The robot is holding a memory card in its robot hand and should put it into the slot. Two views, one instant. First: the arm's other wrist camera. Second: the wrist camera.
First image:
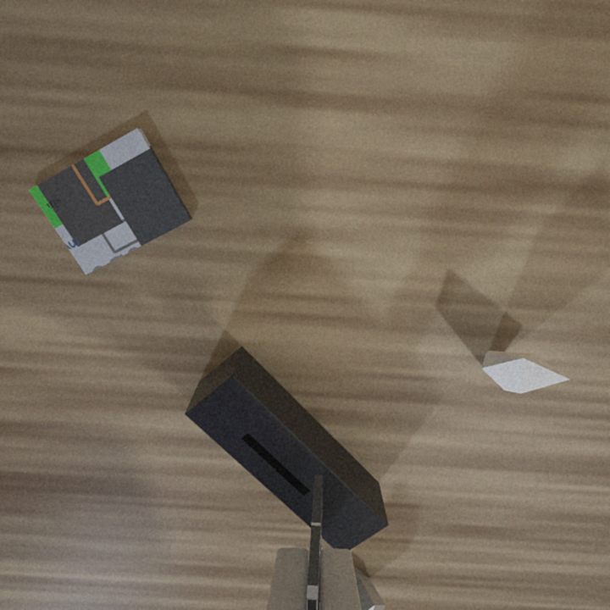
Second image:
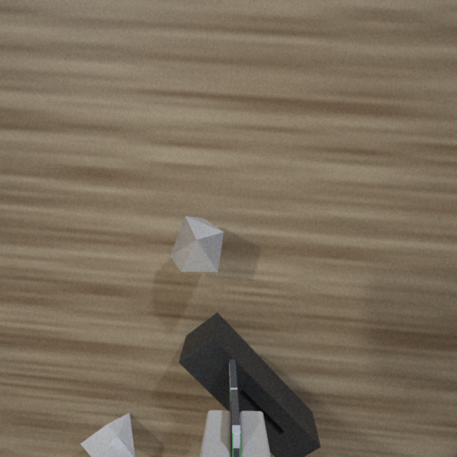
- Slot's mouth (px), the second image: (261,412)
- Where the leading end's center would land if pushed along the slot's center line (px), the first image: (318,502)
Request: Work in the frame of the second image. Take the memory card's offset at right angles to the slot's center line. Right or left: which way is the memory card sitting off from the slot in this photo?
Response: left
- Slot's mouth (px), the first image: (276,465)
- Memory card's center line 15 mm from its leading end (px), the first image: (315,560)
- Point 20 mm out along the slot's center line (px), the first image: (271,526)
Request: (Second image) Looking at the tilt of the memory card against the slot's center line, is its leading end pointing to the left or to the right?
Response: Left
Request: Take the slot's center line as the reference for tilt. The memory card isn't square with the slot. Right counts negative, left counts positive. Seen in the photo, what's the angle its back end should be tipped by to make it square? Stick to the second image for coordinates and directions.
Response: 4°
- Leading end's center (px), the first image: (318,508)
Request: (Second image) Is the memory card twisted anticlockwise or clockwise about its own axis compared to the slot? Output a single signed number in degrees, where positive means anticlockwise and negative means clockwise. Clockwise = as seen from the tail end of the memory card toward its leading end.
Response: -41
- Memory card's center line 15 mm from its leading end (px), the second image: (233,421)
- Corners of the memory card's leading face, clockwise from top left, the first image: (314,473), (322,474), (321,541), (314,540)
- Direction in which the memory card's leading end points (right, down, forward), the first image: [0.08, -0.39, 0.92]
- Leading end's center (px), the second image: (232,389)
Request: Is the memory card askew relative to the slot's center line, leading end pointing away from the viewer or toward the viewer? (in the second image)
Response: Away
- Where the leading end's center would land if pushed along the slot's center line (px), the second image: (232,384)
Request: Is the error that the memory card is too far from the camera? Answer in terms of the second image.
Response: No
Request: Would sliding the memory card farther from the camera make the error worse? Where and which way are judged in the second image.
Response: No
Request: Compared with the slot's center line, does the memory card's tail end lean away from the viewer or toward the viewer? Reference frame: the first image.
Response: Away
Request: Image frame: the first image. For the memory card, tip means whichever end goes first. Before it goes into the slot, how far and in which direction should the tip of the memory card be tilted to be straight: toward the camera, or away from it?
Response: 4° away from the camera
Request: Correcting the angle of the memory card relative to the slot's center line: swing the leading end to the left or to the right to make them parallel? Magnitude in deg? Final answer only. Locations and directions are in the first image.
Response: 4° left
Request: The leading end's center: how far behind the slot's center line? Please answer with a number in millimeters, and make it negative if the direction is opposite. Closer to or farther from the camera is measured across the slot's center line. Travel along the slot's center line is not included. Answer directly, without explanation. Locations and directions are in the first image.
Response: 12.0
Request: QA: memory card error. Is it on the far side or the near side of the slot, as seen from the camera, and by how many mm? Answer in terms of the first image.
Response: Far side, 12.0 mm
